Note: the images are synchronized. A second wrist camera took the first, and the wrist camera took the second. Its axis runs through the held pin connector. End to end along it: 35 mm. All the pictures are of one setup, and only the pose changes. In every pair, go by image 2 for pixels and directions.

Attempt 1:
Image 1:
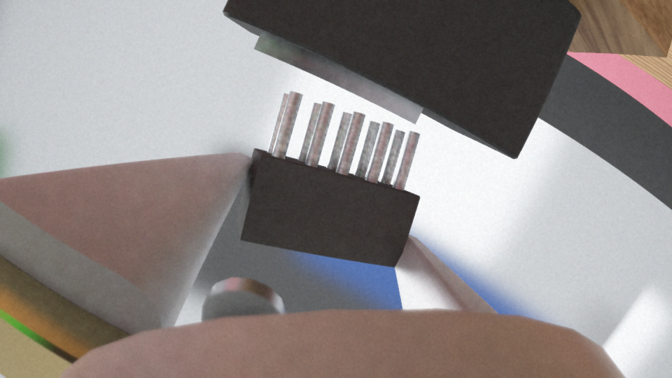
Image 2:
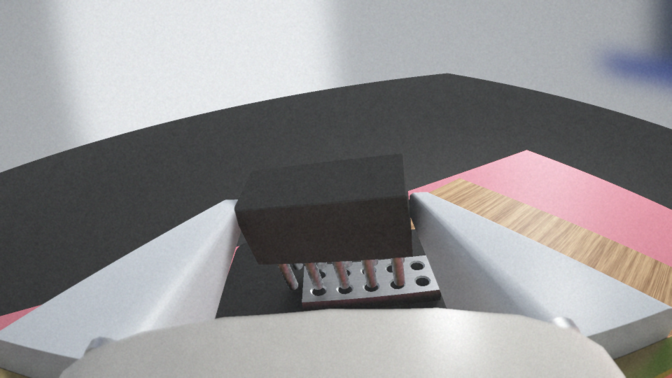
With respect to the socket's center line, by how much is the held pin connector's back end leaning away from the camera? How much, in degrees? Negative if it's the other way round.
-11

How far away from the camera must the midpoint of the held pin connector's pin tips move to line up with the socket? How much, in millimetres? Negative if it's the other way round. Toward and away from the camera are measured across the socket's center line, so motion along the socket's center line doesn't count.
3

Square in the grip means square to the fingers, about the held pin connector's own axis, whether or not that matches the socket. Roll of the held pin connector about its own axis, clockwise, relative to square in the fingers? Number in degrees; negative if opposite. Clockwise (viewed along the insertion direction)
9

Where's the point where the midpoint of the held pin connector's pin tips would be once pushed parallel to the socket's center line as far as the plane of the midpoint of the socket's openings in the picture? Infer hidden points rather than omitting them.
(347, 285)

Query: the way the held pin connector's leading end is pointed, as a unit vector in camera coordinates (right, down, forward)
[0.20, 0.78, 0.59]

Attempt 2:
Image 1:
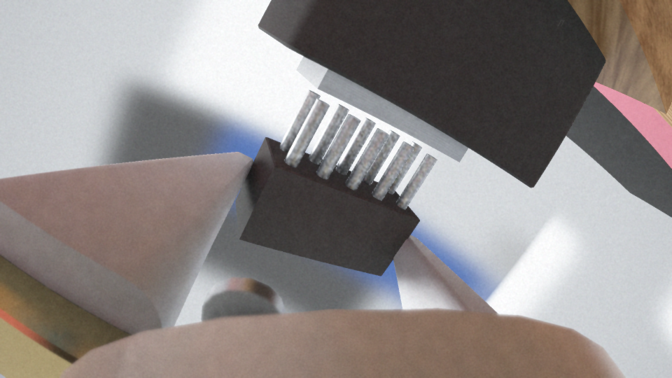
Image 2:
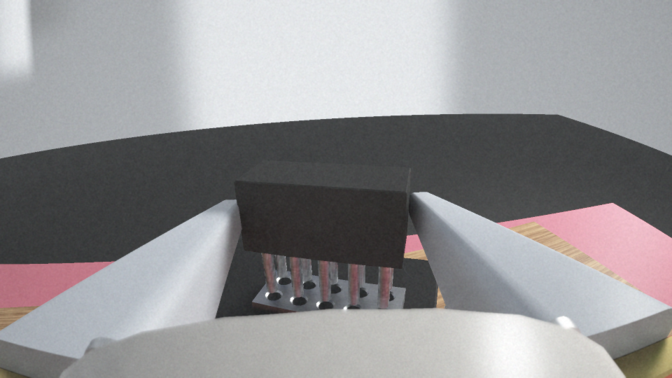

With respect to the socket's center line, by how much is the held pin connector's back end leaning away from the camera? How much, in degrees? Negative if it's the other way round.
0

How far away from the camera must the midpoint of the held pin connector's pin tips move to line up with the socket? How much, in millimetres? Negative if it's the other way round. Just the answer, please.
0

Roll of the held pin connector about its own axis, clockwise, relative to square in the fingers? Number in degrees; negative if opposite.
16

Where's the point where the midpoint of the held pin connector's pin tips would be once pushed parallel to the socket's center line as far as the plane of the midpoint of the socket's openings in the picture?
(329, 296)

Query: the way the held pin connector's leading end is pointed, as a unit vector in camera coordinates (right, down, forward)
[0.03, 0.93, 0.37]

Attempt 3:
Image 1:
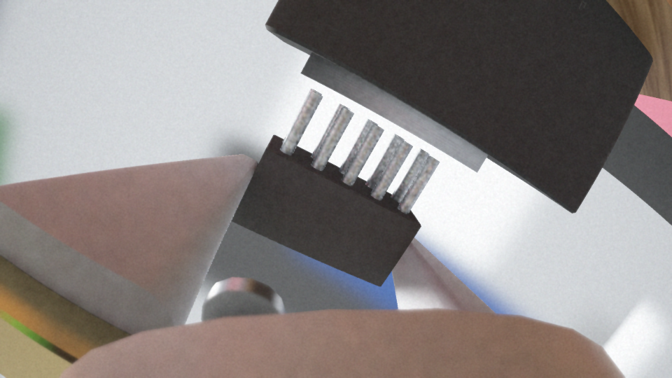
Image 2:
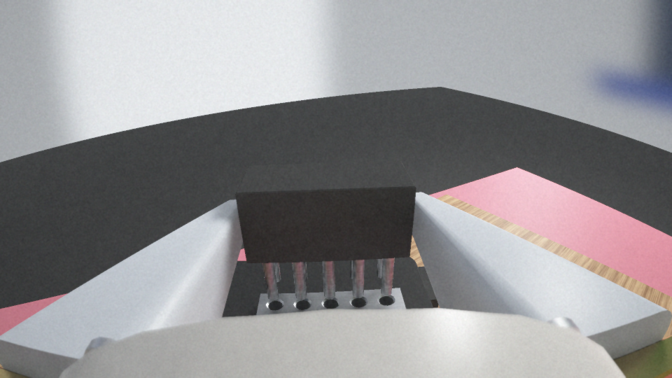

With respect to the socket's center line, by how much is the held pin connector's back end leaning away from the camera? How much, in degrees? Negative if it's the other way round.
-1

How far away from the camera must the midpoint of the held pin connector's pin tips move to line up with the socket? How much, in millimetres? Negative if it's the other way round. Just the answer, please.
-8

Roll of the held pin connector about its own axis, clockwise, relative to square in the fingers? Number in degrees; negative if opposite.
0

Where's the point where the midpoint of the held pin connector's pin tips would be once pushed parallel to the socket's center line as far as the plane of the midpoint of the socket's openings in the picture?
(329, 293)

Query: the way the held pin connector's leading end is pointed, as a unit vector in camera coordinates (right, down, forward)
[0.02, 0.91, 0.42]

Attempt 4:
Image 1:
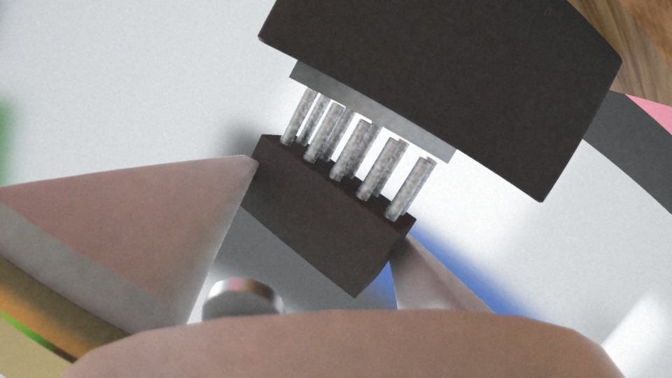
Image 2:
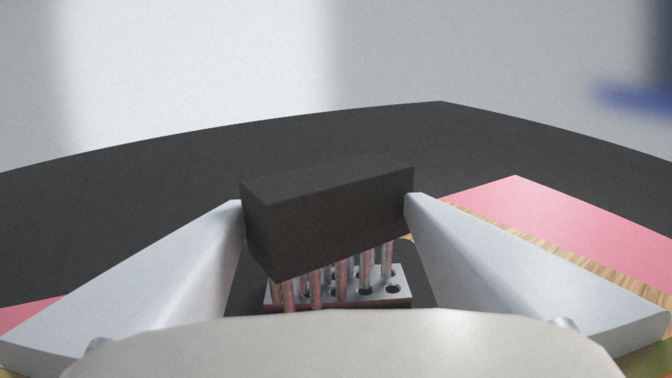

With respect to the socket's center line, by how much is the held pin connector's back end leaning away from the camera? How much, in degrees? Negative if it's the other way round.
0

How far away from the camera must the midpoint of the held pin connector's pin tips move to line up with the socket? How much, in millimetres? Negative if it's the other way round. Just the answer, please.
4

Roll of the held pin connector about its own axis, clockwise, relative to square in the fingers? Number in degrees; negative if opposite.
-31

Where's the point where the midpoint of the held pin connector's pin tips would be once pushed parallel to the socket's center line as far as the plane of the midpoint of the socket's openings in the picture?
(333, 291)

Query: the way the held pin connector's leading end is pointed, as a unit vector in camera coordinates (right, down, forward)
[0.03, 0.93, 0.37]

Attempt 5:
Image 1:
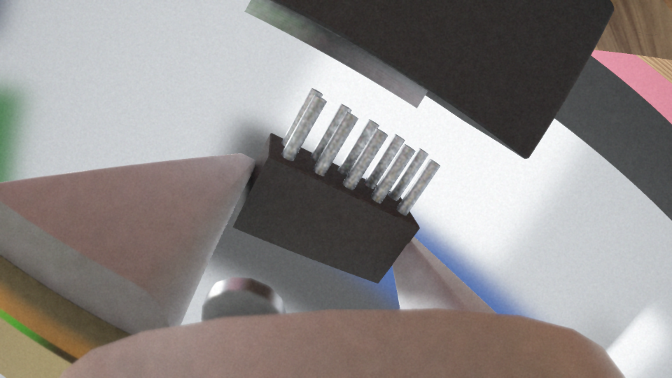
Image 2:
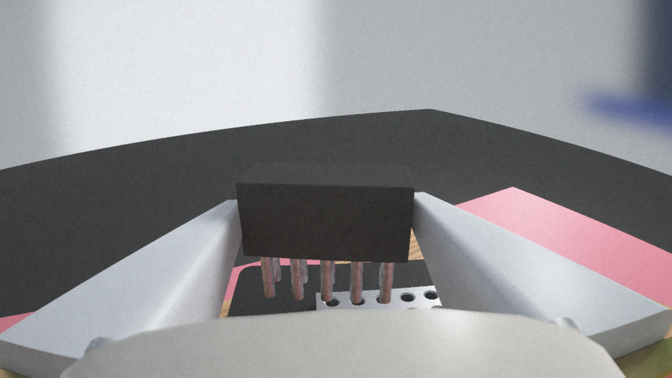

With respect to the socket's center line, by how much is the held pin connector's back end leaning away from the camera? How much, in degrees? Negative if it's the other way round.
0

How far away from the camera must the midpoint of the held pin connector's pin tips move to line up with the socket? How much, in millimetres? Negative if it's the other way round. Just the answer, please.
4

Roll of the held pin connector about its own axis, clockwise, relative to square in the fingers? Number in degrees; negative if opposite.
7

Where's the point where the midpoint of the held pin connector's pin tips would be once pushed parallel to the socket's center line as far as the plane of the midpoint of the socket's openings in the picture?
(328, 312)

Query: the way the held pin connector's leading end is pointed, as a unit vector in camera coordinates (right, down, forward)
[0.00, 0.93, 0.36]
